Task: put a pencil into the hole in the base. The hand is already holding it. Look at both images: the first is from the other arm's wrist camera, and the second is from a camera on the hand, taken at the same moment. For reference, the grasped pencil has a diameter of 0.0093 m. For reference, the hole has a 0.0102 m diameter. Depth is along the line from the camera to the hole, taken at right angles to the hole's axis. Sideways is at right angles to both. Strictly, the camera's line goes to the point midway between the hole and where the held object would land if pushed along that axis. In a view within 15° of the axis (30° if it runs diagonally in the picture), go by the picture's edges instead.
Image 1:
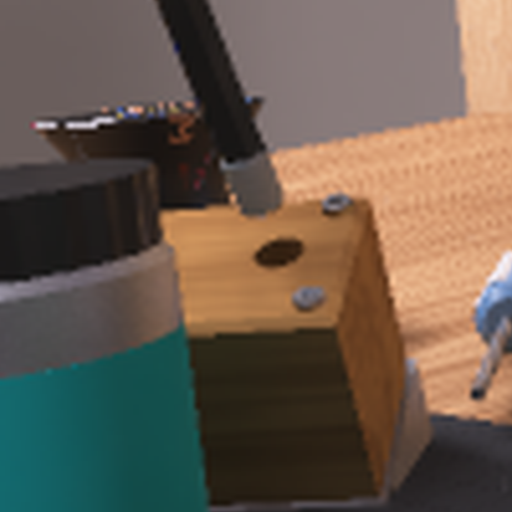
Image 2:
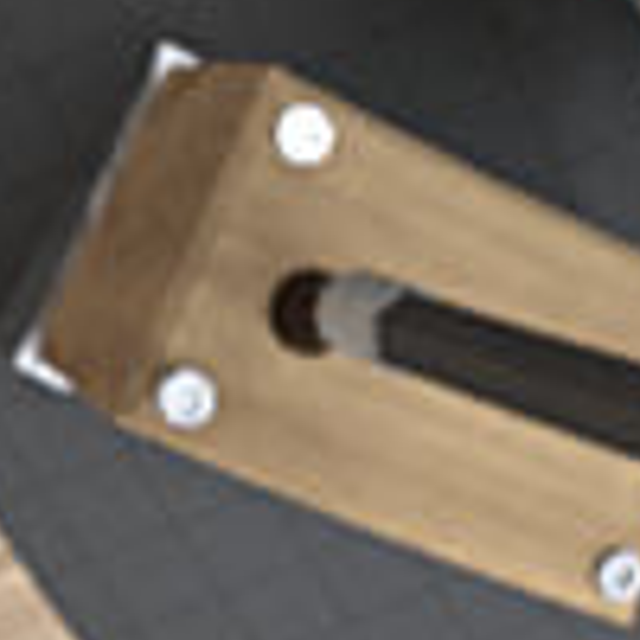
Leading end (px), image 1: (263, 207)
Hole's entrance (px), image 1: (279, 252)
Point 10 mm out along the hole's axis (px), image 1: (267, 210)
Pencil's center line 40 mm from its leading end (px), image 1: (191, 24)
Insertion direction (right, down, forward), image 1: [0.18, 0.81, 0.56]
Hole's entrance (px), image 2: (310, 312)
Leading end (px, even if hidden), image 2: (354, 311)
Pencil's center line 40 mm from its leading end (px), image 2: (557, 383)
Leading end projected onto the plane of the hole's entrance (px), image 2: (316, 298)
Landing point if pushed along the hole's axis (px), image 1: (277, 257)
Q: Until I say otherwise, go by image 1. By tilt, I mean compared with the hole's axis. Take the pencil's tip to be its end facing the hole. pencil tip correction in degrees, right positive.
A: -6
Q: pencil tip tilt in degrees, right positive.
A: 6
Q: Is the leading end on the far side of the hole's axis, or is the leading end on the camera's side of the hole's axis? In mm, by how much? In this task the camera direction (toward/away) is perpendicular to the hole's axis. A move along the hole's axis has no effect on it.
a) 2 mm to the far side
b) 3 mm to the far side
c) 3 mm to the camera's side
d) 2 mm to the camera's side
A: d
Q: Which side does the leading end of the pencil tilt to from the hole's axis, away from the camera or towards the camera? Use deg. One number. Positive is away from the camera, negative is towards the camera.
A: -2
